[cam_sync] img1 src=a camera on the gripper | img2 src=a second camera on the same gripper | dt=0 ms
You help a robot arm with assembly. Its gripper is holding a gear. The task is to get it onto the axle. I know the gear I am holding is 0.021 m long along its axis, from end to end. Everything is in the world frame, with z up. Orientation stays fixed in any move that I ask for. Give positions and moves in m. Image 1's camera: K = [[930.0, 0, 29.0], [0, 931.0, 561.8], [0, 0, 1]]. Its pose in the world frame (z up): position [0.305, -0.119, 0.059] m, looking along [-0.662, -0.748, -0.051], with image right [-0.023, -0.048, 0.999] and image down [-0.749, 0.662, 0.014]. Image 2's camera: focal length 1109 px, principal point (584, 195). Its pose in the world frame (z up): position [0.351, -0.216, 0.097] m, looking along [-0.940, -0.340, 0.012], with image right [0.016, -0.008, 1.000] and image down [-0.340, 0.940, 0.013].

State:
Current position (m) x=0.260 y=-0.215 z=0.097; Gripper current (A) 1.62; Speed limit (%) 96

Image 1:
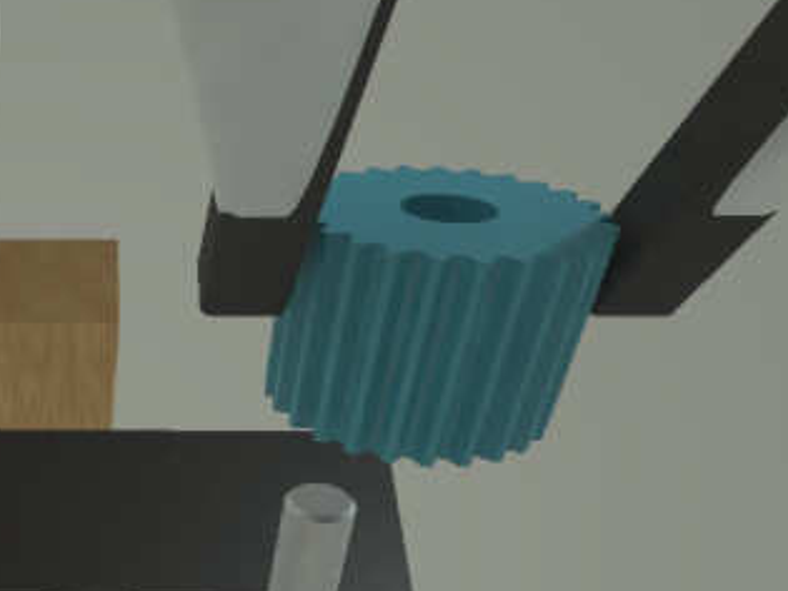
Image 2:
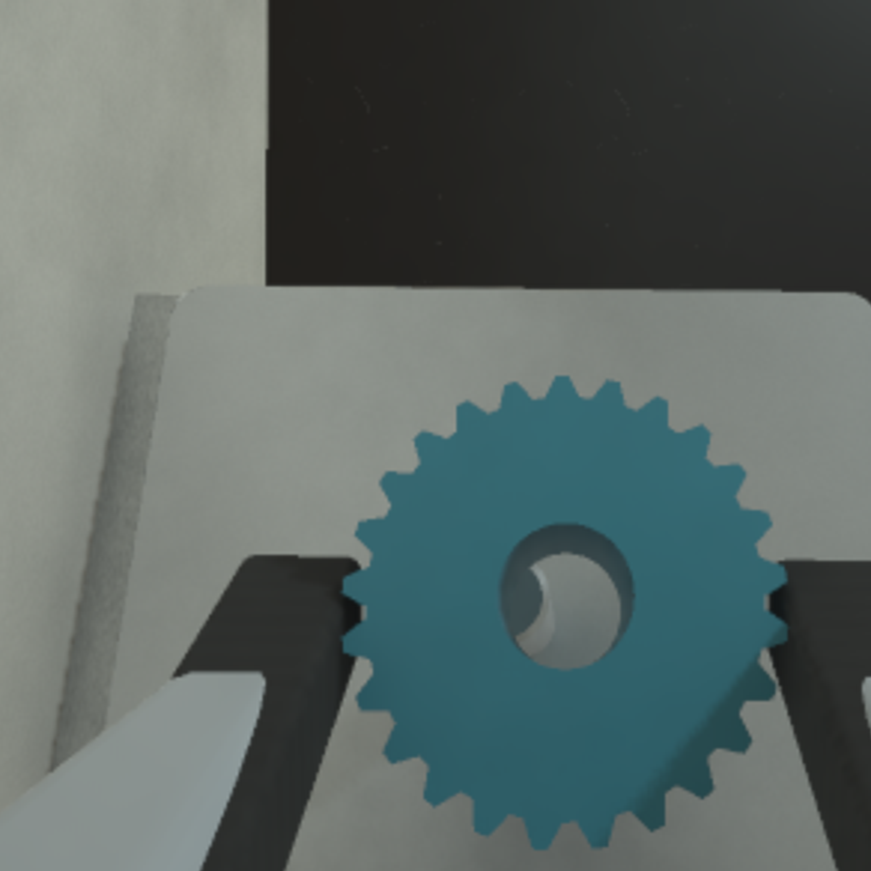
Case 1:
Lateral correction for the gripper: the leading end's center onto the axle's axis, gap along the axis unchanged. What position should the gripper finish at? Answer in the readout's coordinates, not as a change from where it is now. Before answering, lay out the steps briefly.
Now at x=0.260 y=-0.215 z=0.097
Move by x=0.000 y=-0.002 z=-0.006
x: 0.260 + 0.000 = 0.260
y: -0.215 - 0.002 = -0.217
z: 0.097 - 0.006 = 0.091
=> x=0.260 y=-0.217 z=0.091
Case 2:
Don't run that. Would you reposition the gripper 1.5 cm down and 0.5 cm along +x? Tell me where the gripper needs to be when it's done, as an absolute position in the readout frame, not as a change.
x=0.265 y=-0.215 z=0.082
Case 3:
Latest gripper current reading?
1.62 A
